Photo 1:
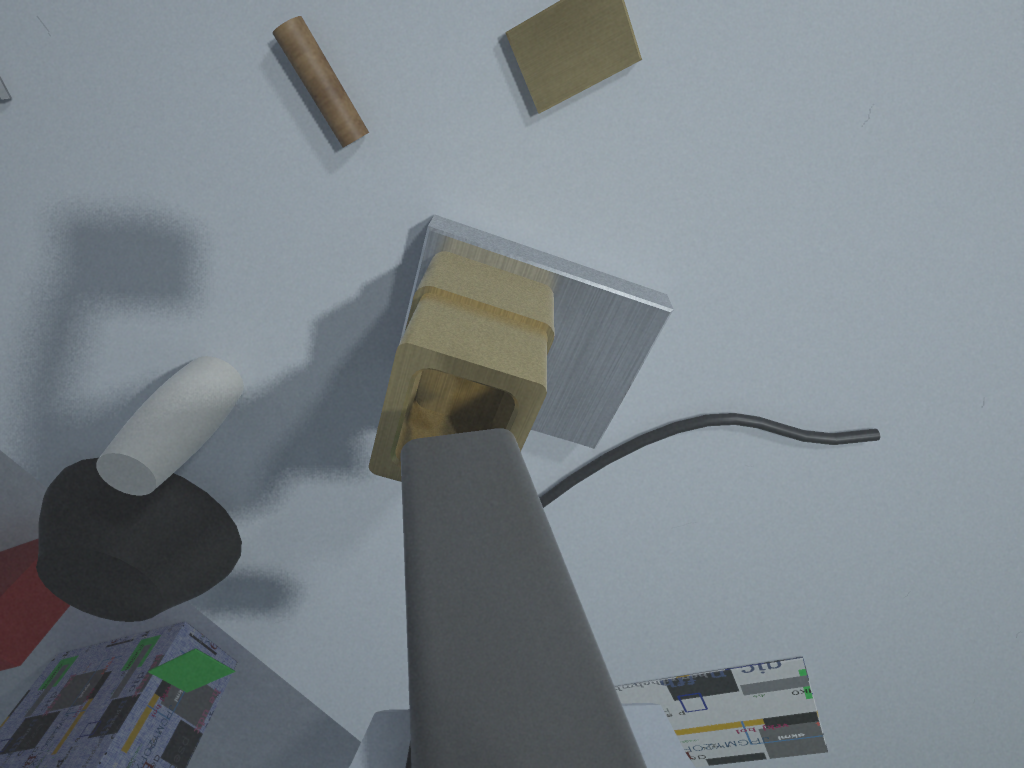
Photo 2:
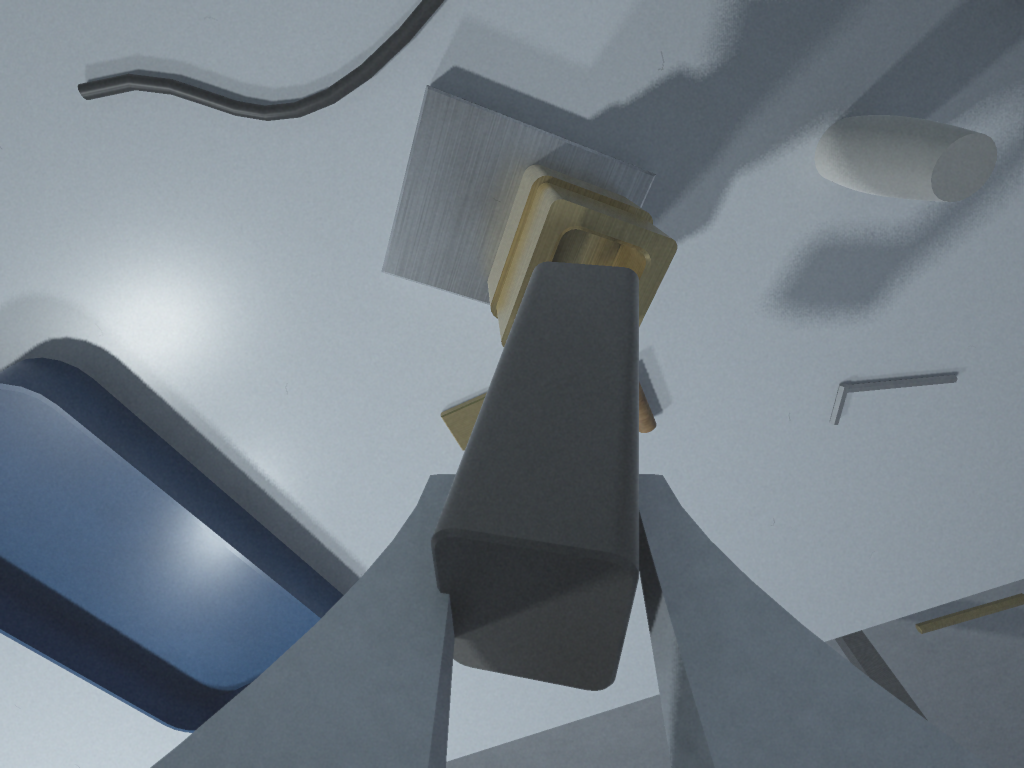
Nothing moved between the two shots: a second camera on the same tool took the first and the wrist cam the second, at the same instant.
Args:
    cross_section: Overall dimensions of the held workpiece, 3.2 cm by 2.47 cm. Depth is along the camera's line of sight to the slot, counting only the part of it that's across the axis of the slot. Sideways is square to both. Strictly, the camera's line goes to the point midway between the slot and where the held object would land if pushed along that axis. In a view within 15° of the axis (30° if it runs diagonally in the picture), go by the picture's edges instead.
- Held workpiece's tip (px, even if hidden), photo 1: (462, 492)
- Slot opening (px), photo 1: (452, 432)
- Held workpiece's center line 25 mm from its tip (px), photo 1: (478, 575)
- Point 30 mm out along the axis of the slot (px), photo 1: (430, 522)
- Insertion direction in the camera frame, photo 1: [0.06, -0.56, 0.83]
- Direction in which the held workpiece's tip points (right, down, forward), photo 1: [-0.20, -0.43, 0.88]
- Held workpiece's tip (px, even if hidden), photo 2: (581, 324)
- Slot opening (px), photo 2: (586, 296)
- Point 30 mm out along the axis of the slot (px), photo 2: (611, 340)
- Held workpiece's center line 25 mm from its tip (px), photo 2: (570, 383)
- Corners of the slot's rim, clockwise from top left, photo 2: (566, 225), (652, 255), (603, 358), (524, 335)
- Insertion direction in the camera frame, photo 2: [-0.07, -0.48, 0.87]
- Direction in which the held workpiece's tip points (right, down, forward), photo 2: [0.19, -0.58, 0.79]
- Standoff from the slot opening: 20.7 mm
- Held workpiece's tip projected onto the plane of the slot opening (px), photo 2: (567, 295)
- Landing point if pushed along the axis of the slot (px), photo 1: (473, 434)
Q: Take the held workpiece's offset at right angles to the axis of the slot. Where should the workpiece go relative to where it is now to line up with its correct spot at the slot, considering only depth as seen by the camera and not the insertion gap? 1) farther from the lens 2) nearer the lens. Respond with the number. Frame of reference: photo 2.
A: 1
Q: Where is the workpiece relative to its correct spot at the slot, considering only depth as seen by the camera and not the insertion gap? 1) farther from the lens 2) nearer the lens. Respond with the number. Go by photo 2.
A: 2
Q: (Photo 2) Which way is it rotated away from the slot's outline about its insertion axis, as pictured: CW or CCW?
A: CCW
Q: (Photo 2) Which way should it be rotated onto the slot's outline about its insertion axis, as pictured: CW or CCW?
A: CW
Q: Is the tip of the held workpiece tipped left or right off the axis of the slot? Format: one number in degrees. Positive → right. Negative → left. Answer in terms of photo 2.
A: +17
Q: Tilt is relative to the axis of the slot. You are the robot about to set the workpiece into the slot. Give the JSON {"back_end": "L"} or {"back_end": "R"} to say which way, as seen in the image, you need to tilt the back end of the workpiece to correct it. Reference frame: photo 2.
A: {"back_end": "R"}
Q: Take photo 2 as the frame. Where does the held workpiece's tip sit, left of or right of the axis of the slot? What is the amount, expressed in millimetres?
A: 4.6 mm left
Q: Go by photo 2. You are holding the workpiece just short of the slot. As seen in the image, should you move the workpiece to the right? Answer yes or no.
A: Yes
